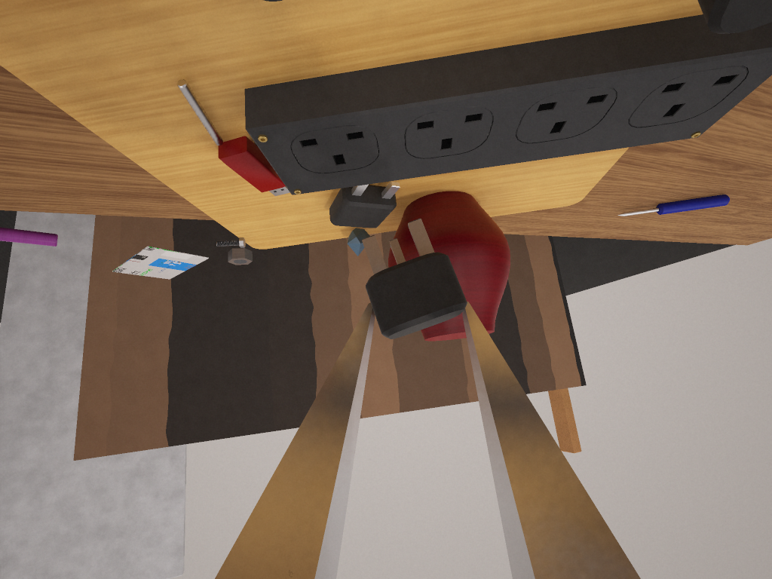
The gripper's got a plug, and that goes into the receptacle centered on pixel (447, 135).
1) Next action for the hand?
Swing the plug's rear end 13° left and 3° closer to the camera, pivoting on its tip. Move the plug 32.8 mm right and 5.4 mm closer to the camera. Then slide it straight in.
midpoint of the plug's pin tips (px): [392, 236]
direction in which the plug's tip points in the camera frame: [-0.33, -0.92, 0.22]
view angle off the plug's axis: 71°
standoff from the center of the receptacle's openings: 44.9 mm
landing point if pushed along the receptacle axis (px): [382, 154]
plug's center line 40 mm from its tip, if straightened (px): [402, 319]
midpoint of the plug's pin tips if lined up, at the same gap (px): [462, 221]
